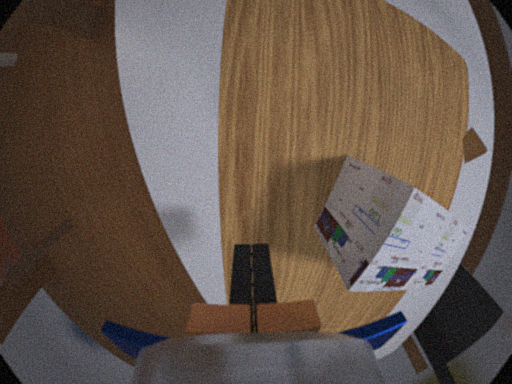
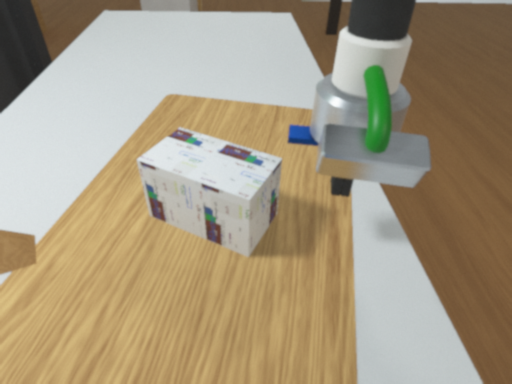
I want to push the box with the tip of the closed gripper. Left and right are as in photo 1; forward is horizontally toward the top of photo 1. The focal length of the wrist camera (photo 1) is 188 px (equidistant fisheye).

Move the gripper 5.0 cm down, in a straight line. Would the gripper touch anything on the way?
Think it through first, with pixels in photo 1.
Path of the gripper's tip: (251, 258) to (250, 214)
Height above the table: 6.3 cm to 1.3 cm
Nothing is in the way.
Answer: No

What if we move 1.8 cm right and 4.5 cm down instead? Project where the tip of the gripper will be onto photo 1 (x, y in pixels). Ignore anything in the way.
(275, 217)

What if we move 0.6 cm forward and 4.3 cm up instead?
(254, 324)

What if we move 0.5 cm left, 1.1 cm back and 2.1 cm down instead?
(243, 249)

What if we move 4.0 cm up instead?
(253, 325)

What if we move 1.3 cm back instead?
(251, 274)

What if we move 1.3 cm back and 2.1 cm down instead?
(251, 252)
